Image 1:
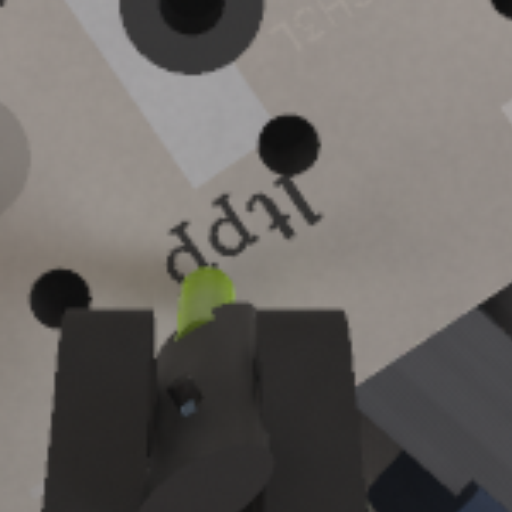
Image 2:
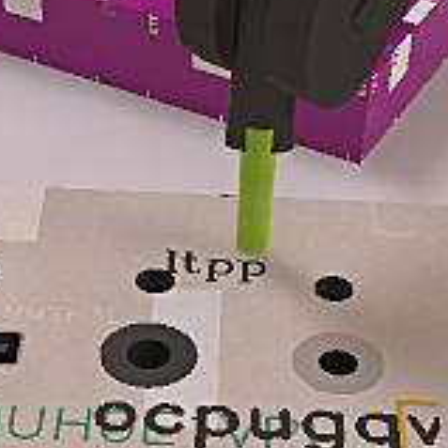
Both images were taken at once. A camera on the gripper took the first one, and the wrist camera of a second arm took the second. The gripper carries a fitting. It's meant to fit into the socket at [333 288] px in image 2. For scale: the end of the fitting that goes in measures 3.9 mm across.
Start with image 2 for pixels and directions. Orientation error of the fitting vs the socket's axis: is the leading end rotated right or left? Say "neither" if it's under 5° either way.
neither
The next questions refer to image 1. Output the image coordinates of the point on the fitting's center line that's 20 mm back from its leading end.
(206, 365)
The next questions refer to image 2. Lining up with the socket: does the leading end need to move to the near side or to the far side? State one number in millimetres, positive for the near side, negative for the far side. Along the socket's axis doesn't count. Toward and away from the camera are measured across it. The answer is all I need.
4.7
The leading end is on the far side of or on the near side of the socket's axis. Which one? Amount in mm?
4.7 mm to the far side
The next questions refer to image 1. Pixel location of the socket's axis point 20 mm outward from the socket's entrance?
(32, 374)
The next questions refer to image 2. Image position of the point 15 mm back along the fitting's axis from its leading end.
(260, 131)
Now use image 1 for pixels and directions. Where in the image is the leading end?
(207, 293)
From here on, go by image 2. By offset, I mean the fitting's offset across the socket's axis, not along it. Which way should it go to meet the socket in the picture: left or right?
Right
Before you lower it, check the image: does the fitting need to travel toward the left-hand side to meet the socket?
No
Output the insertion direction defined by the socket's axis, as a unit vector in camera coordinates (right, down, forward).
[-0.02, 0.71, 0.71]
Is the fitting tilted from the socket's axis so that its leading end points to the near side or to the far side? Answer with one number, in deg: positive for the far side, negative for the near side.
1
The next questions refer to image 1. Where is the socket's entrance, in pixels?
(60, 299)
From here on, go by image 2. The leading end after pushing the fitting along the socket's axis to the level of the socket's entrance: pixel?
(251, 255)
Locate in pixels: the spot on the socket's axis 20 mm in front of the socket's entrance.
(353, 133)
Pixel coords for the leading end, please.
(252, 245)
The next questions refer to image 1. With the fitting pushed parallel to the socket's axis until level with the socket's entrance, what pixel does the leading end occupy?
(207, 289)
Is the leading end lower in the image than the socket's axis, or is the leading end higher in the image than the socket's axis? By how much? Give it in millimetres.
0.7 mm higher
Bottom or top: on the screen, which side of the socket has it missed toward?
top
